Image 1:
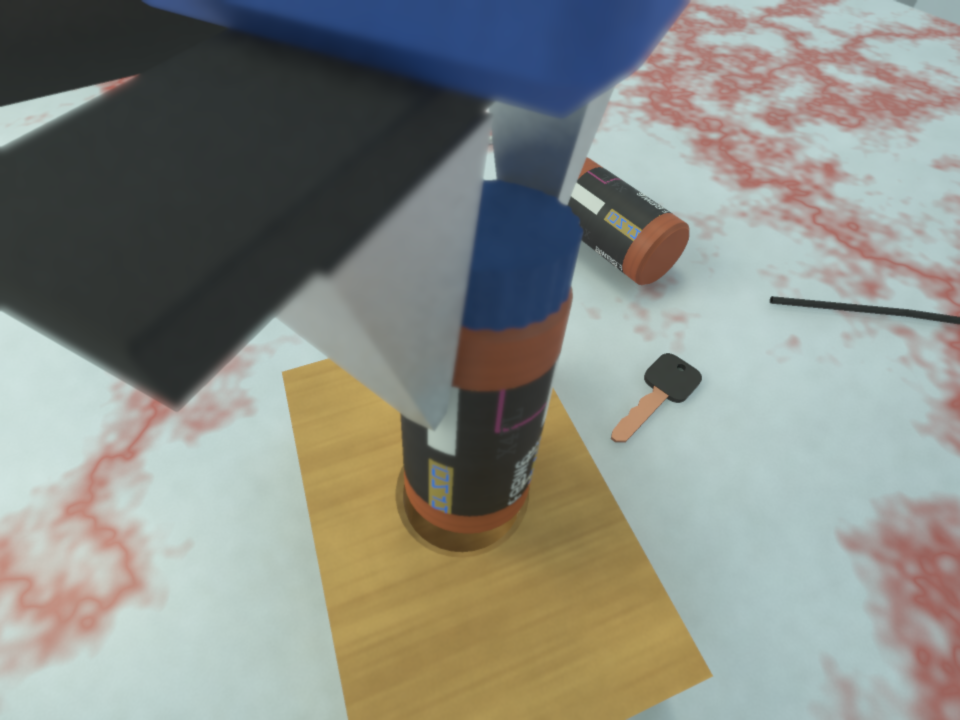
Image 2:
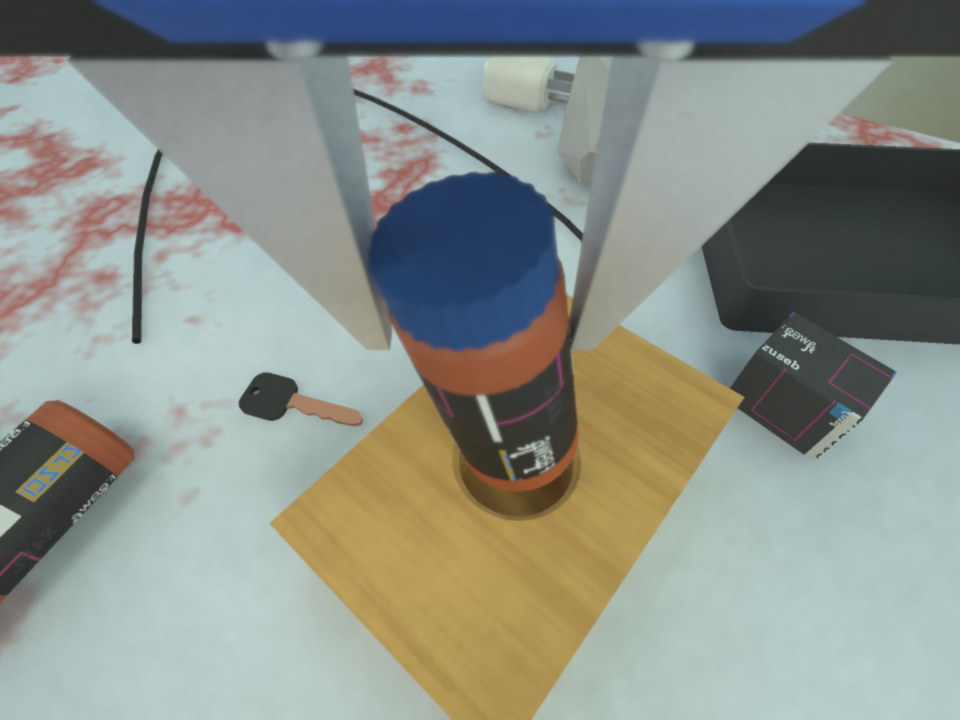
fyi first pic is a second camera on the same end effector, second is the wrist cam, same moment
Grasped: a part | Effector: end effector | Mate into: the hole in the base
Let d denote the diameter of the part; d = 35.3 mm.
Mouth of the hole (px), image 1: (462, 488)
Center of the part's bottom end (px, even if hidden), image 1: (467, 479)
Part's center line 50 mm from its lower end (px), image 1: (478, 350)
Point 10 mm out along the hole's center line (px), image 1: (461, 475)
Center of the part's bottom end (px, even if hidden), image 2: (519, 437)
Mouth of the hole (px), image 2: (516, 457)
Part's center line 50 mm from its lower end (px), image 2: (489, 339)
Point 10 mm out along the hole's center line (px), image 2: (518, 442)
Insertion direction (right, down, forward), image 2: [0.00, 0.59, 0.81]
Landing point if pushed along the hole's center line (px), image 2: (517, 451)
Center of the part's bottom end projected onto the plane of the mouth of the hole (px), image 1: (467, 492)
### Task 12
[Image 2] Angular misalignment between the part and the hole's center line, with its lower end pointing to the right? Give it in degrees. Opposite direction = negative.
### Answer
11
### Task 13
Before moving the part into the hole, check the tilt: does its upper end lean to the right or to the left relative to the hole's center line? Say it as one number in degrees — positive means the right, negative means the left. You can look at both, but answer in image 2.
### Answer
-11
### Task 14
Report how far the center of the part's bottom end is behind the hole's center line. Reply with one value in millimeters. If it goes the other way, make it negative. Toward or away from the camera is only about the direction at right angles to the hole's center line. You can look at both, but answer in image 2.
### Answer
2.0
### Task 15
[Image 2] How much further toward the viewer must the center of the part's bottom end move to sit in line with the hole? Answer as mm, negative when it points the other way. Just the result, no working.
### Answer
2.0
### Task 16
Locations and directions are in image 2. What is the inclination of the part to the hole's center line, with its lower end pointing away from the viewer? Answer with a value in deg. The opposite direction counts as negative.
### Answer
3
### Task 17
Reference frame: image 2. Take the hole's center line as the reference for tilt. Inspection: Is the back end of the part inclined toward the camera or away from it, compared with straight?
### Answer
The back end is inclined 3° toward the camera.
